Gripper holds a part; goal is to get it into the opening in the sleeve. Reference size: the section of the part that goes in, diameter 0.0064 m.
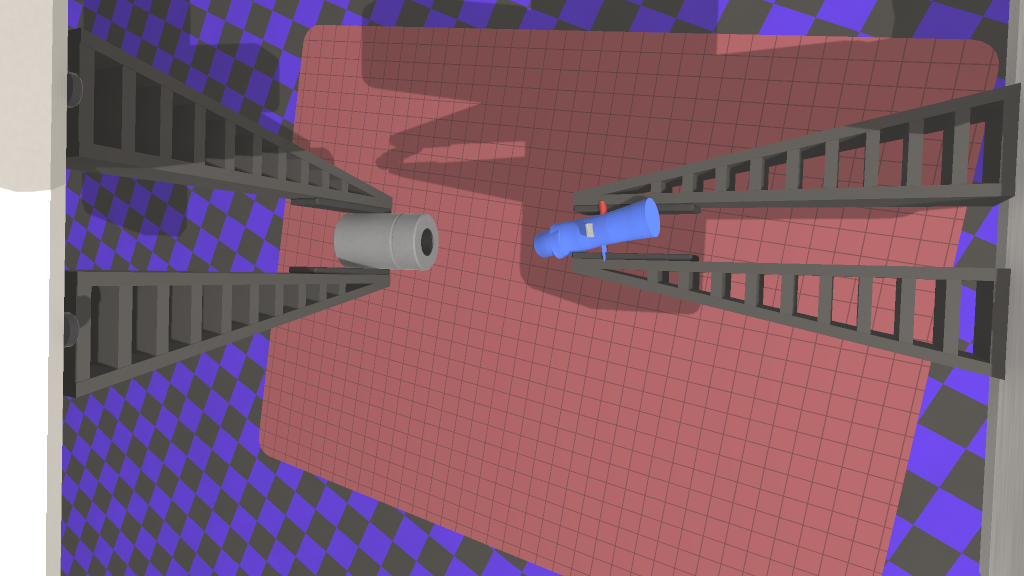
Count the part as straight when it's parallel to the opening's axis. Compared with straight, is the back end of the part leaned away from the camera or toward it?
Toward the camera

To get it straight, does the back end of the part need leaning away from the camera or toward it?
Away from the camera

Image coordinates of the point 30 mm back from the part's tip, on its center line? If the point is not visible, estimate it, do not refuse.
[645, 219]

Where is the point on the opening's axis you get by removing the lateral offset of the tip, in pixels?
[536, 244]

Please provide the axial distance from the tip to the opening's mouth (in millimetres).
29 mm

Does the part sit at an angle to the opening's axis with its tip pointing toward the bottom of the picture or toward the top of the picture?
Down

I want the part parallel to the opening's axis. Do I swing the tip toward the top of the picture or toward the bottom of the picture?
Up

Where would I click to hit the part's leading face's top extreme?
[540, 232]

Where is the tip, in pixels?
[541, 245]

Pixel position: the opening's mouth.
[427, 242]

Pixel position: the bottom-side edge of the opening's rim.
[427, 255]

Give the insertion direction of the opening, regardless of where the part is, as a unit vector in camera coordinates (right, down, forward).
[-0.95, -0.04, 0.32]

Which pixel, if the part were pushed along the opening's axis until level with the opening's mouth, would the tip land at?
[435, 243]

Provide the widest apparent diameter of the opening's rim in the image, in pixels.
26 px

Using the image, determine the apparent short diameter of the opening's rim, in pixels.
11 px

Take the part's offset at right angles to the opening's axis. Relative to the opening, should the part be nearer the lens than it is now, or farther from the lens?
Nearer
